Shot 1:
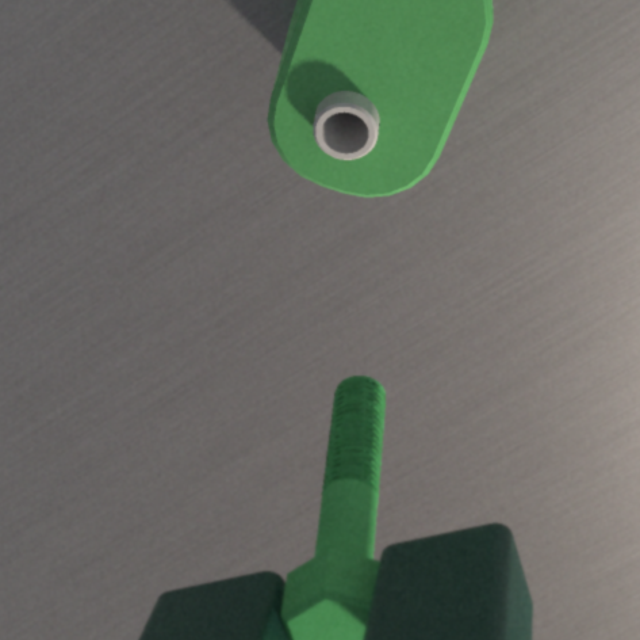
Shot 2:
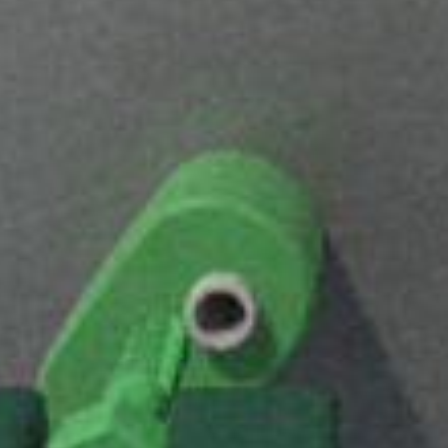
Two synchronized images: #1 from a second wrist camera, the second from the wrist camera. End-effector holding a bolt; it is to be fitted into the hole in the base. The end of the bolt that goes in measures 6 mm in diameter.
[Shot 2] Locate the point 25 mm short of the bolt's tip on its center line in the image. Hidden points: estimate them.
(123, 438)
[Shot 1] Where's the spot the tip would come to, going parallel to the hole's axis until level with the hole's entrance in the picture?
(380, 198)
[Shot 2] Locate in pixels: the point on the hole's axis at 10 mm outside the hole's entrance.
(212, 341)
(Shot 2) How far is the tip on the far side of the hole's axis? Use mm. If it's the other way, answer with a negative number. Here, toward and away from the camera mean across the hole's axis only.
-10.1
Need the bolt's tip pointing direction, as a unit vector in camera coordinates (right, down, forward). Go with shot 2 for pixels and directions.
[0.00, -0.14, 0.99]
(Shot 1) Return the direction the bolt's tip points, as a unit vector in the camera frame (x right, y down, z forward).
[-0.05, -0.56, 0.83]
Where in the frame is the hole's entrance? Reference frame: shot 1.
(345, 133)
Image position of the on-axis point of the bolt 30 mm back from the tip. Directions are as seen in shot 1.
(340, 591)
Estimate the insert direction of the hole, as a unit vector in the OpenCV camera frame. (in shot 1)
[-0.05, -0.56, 0.83]
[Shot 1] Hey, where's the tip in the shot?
(360, 394)
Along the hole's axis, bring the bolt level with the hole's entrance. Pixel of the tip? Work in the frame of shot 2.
(206, 226)
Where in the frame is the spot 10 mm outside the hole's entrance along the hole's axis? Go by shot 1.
(339, 169)
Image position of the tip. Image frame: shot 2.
(161, 340)
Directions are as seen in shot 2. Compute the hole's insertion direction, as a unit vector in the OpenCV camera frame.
[0.00, -0.14, 0.99]
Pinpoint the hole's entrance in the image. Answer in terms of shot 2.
(220, 315)
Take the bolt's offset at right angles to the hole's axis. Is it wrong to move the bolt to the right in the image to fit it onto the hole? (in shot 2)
No
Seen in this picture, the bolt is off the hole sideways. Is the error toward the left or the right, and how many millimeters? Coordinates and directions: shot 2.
Toward the left, 5.1 mm
